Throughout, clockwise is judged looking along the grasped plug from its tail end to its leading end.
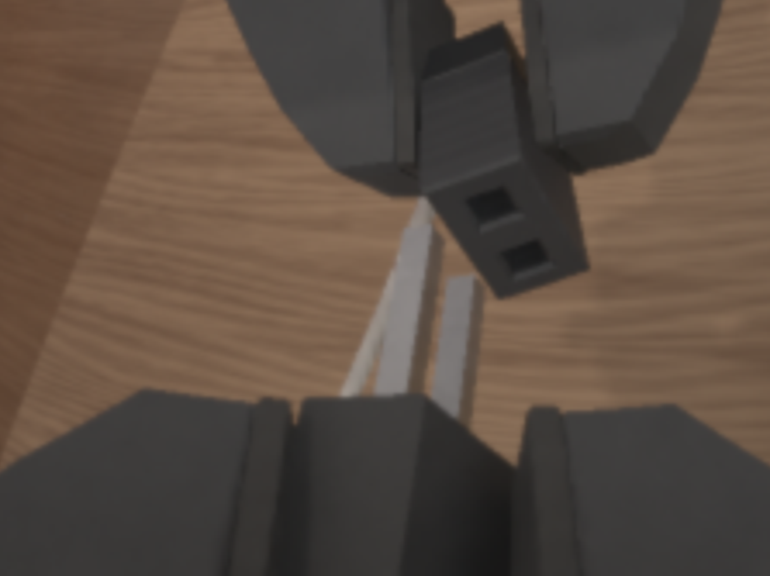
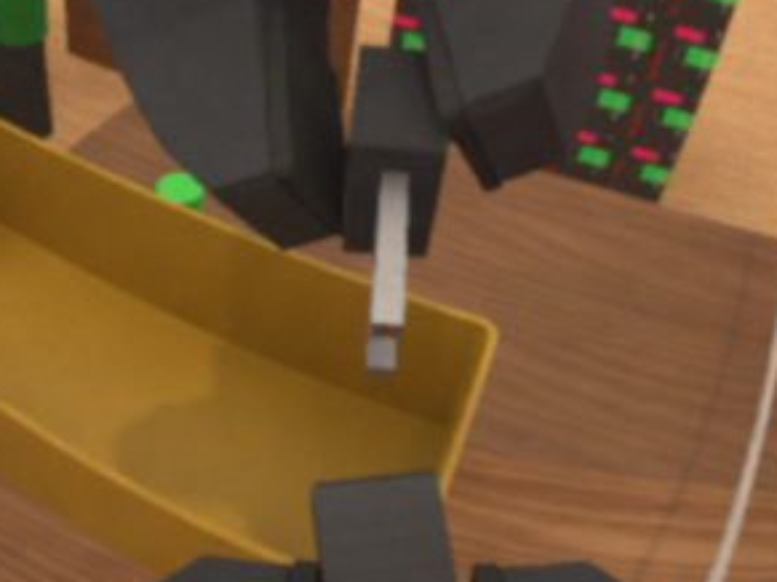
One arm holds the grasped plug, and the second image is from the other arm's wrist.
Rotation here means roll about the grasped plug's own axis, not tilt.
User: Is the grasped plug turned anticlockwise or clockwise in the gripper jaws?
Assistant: anticlockwise
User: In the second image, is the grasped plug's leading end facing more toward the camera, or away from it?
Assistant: toward
